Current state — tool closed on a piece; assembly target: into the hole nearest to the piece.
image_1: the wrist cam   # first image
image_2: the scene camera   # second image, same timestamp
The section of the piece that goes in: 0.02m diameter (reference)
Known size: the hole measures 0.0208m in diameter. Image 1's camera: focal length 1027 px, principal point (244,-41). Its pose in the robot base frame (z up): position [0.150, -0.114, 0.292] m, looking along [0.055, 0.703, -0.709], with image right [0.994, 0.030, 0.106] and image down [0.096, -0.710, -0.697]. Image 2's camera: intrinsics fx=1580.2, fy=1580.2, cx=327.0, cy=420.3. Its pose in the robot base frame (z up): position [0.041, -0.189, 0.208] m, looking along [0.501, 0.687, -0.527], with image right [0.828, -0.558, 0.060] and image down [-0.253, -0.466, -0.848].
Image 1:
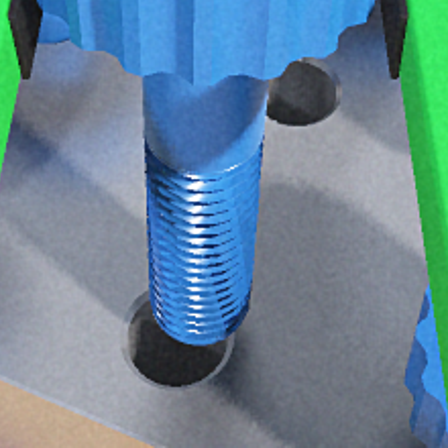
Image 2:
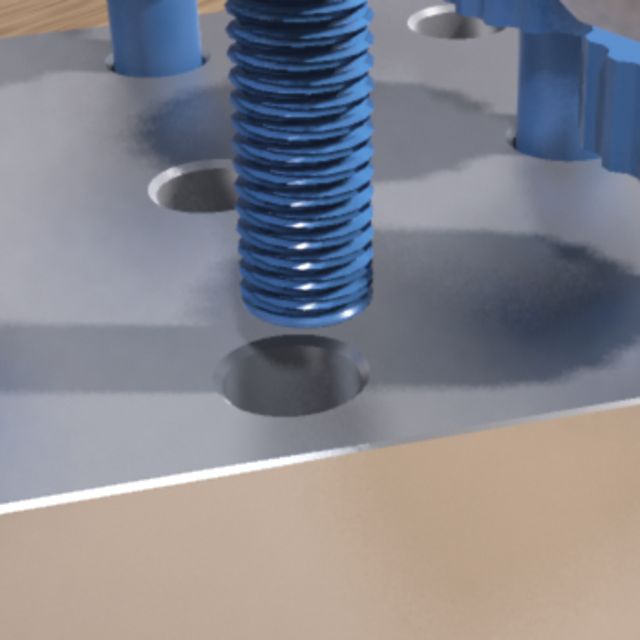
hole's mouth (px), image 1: (177,333)
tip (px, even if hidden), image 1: (200,300)
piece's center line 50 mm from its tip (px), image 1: (203,147)
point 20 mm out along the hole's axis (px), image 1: (173,282)
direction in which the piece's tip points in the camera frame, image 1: [-0.04, 0.73, 0.68]
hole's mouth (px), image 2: (291,373)
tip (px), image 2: (307,298)
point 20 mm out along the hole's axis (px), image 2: (283,253)
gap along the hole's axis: 10 mm
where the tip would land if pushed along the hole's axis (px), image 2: (310,358)
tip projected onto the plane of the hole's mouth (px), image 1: (201,325)
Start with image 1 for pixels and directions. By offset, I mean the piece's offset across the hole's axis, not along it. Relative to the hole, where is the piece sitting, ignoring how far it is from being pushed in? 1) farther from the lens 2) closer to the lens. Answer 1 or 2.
1
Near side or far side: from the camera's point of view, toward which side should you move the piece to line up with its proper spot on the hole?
Near side
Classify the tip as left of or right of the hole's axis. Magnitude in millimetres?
right, 5 mm
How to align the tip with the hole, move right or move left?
left
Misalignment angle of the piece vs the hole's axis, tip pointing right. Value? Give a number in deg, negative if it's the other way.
-1.8
